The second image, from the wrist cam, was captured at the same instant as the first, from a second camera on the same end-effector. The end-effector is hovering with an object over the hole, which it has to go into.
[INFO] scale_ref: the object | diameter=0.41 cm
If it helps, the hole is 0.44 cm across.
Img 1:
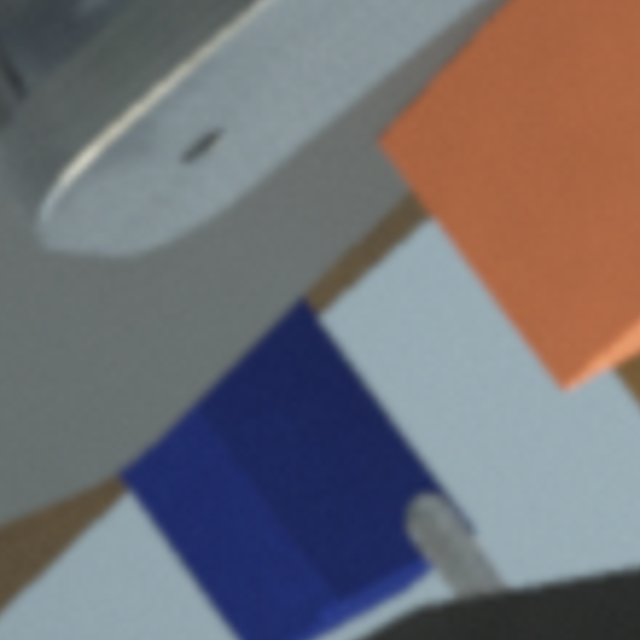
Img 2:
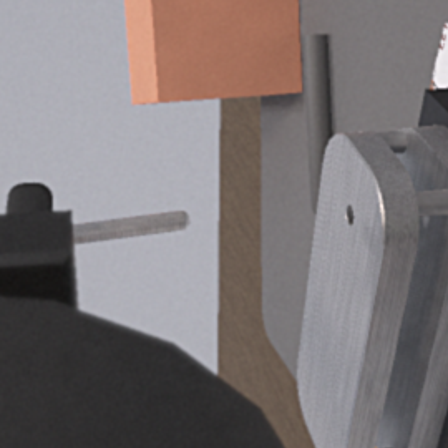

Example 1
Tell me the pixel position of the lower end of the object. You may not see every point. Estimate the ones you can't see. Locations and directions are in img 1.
[416, 499]
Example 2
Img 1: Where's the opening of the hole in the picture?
[203, 147]
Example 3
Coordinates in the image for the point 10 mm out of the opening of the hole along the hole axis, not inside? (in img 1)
[269, 241]
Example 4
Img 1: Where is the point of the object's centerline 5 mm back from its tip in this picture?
[451, 549]
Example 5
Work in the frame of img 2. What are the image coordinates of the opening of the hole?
[349, 215]
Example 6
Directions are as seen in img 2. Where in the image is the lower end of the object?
[189, 219]
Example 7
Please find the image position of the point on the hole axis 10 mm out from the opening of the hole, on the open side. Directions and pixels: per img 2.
[304, 219]
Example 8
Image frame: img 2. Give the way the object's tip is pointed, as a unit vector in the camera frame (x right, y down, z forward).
[0.97, -0.13, 0.21]
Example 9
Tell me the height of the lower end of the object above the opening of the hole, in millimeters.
34.6
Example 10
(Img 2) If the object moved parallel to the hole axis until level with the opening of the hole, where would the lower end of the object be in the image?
[351, 204]
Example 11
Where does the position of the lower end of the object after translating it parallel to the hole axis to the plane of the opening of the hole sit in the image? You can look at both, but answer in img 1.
[179, 167]
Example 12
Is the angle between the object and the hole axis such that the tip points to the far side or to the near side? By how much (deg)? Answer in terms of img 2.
5° to the far side
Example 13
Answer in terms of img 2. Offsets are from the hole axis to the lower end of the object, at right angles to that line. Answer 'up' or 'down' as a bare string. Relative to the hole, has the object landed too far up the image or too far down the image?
up
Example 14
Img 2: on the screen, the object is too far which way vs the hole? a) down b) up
b
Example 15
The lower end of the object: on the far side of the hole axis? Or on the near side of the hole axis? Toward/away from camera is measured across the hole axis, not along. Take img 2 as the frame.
Near side
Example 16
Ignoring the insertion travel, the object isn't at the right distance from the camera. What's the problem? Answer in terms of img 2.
It's too close to the camera.
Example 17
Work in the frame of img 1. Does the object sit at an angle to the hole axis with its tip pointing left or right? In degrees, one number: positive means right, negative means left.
2
